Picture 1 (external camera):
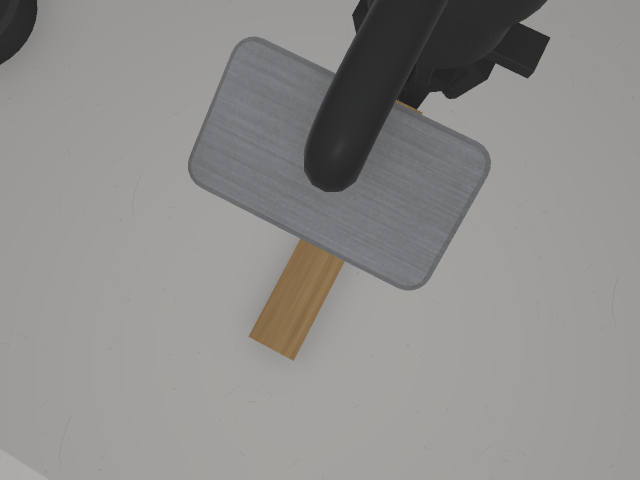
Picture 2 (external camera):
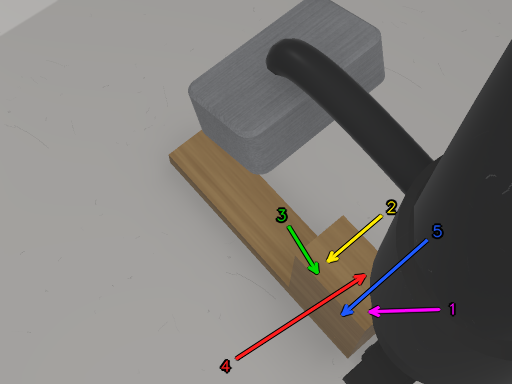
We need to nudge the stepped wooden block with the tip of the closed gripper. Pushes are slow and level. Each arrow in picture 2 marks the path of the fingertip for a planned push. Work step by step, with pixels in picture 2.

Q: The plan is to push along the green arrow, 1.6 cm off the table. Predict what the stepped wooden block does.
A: Center of mass: (317, 266)
Path: (289, 227) to (317, 272)
The line of the push goes through the center of mass.
That leaves almost no lever to turn it.
Answer: It slides along with almost no turn.
